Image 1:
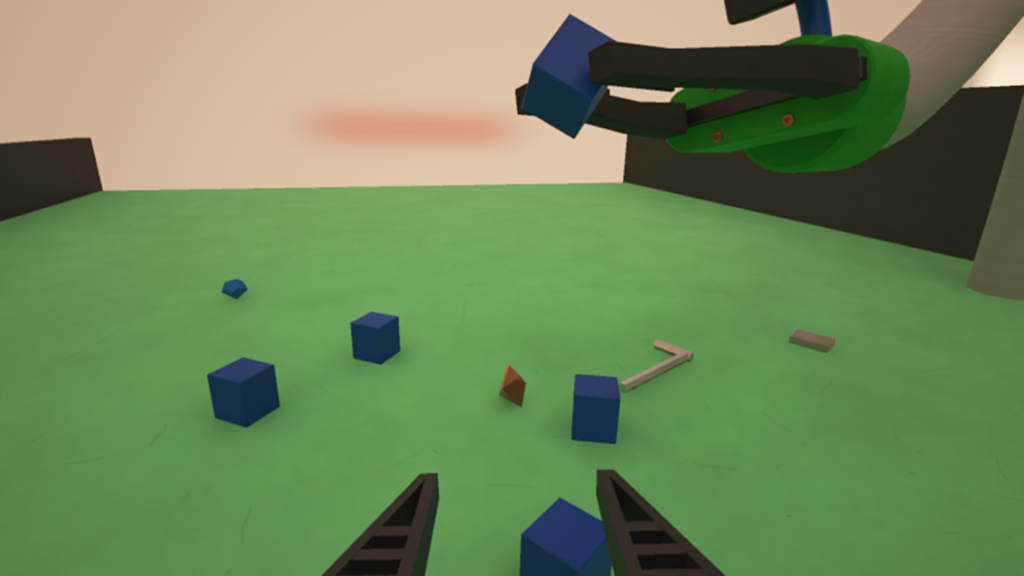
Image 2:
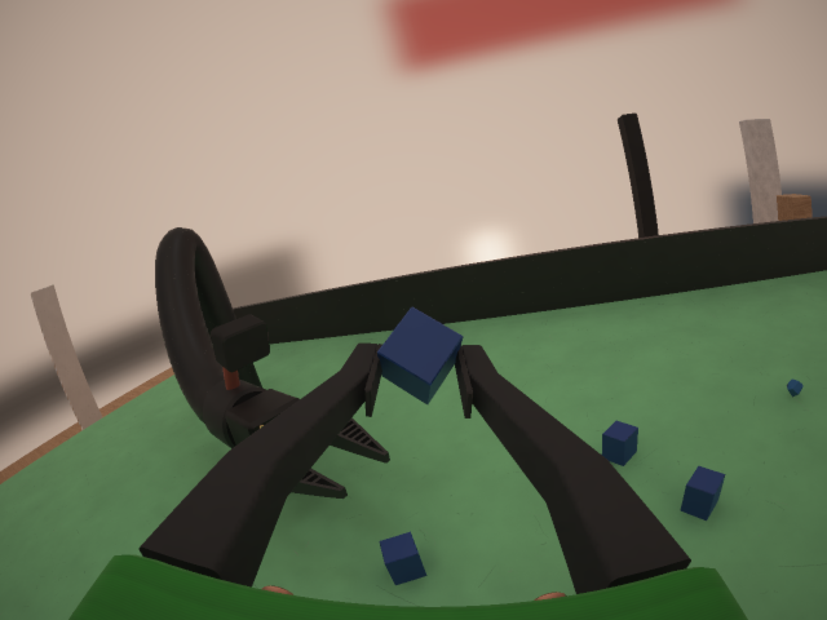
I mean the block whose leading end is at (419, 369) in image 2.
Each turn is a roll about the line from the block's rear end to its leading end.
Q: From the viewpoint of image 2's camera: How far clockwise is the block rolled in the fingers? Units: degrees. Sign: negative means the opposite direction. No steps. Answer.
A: 32
